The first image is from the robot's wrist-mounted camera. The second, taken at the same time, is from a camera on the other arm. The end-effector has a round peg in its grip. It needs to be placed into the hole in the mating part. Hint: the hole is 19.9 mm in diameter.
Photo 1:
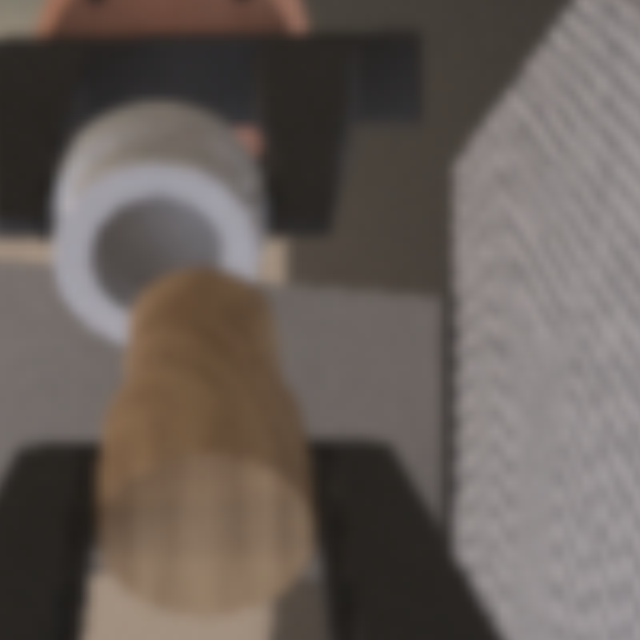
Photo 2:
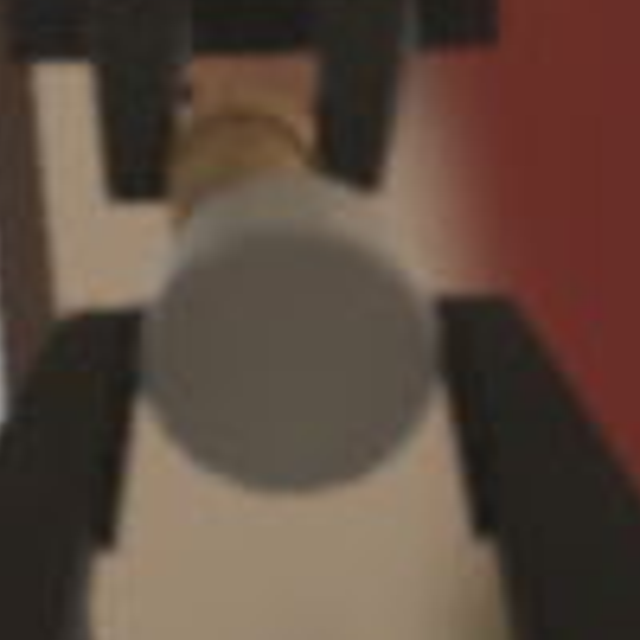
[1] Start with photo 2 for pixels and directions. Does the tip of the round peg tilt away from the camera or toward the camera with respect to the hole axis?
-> toward
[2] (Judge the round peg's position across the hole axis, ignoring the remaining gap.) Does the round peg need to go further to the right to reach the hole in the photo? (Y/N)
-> Y
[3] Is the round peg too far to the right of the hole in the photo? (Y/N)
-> N
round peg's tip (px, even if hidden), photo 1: (201, 323)
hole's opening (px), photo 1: (157, 258)
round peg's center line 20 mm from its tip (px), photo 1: (203, 409)
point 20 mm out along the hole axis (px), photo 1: (154, 320)
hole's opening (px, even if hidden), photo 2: (287, 288)
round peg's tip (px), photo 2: (239, 226)
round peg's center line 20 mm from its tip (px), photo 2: (241, 192)
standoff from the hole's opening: 22.4 mm
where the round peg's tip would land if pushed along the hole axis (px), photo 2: (236, 286)
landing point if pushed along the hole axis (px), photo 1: (200, 254)
